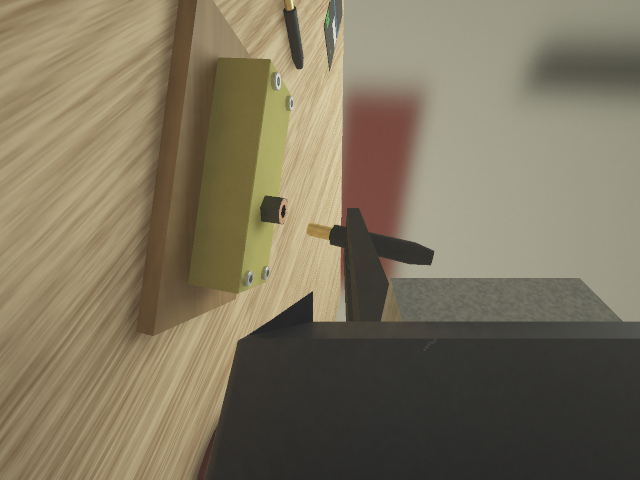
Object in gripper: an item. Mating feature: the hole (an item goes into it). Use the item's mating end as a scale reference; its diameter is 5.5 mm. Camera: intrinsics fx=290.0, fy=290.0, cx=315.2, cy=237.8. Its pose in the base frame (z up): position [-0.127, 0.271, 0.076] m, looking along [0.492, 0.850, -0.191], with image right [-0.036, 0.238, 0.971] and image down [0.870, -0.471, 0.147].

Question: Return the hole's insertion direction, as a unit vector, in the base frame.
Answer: [0.00, 0.00, -1.00]

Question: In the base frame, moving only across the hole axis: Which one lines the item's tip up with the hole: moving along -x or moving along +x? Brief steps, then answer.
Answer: Move down in the image ≈ -5.7 mm, along [0.89, -0.45, 0.00]
Move farther from the camera ≈ 2.8 mm, along [0.45, 0.89, 0.00]
x: -5.7 × 0.89 + 2.8 × 0.45 = -3.8 mm
Final answer: -x

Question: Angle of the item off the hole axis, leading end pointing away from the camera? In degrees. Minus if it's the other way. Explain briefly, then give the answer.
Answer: If it were straight, the item would be seen about 77° from end-on
It's seen about 71° from end-on
Its rear end leans 77 - 71 = 6° closer to the camera, so its leading end points farther from the camera
Final answer: 6

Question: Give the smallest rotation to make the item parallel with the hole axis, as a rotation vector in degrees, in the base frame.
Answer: [-8, -1, 0]

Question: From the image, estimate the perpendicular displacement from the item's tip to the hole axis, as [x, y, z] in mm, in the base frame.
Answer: [-3.8, 5.1, 0.0]

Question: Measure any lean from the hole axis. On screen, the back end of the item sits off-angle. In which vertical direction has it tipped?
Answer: Down

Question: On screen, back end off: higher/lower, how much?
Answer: Lower, 5°

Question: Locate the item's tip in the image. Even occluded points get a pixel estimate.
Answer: (308, 228)

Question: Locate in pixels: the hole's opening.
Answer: (283, 211)

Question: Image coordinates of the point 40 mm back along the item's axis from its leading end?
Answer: (406, 251)

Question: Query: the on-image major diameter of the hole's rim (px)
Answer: 14 px

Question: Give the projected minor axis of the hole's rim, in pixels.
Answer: 4 px

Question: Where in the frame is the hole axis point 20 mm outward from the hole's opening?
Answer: (328, 217)

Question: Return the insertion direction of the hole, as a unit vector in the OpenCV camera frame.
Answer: [-0.97, -0.15, 0.19]

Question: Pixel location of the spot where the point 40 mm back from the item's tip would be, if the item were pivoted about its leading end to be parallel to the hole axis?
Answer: (407, 243)

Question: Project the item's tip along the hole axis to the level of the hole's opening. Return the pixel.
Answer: (279, 224)
